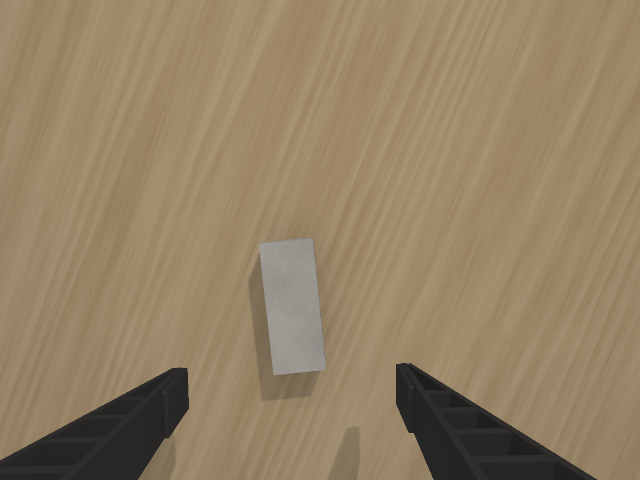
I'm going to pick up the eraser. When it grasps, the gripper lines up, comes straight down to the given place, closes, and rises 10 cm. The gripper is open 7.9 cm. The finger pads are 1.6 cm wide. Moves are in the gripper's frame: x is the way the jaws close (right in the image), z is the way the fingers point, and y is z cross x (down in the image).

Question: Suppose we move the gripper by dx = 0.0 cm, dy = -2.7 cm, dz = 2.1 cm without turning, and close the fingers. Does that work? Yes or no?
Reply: Yes

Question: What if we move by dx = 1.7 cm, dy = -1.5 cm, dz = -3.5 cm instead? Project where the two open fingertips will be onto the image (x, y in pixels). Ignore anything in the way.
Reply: [201, 397] and [485, 391]

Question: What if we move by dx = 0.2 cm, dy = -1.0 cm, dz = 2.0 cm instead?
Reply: [209, 342] and [390, 339]

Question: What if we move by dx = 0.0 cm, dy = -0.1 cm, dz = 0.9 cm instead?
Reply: [196, 375] and [390, 371]

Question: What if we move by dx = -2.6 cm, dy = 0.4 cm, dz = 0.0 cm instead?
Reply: [120, 398] and [327, 393]

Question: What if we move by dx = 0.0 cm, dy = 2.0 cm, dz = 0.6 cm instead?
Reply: [196, 428] and [392, 423]
